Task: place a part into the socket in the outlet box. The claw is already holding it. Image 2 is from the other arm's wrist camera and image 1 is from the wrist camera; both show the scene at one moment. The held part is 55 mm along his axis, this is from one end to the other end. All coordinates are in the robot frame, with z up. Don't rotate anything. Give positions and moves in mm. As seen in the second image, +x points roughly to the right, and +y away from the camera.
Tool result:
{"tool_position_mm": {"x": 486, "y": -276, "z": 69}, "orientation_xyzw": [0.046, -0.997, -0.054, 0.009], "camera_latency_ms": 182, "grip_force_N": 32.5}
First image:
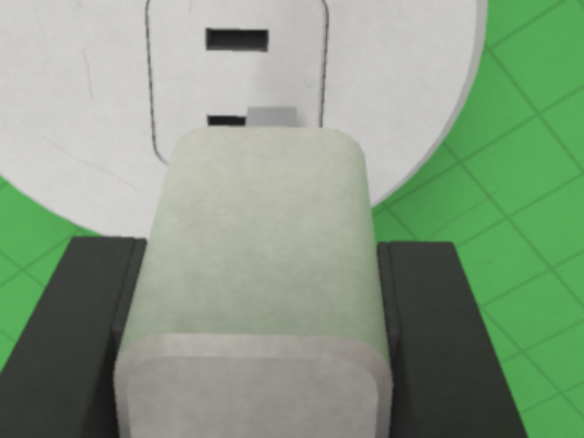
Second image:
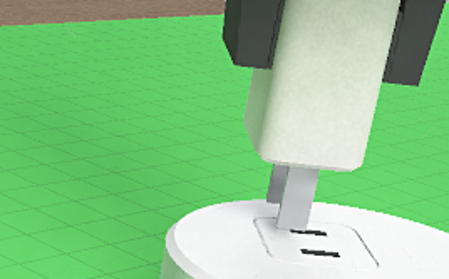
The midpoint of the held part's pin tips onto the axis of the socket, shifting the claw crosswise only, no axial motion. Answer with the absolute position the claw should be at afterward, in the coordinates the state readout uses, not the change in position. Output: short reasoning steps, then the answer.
Now at {"x": 486, "y": -276, "z": 69}
Move by {"x": 5, "y": -9, "z": 0}
x: 486 + 5 = 491
y: -276 - 9 = -285
z: 69 + 0 = 69
So: {"x": 491, "y": -285, "z": 69}

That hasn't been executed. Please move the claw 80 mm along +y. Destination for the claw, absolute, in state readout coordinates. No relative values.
{"x": 486, "y": -196, "z": 69}
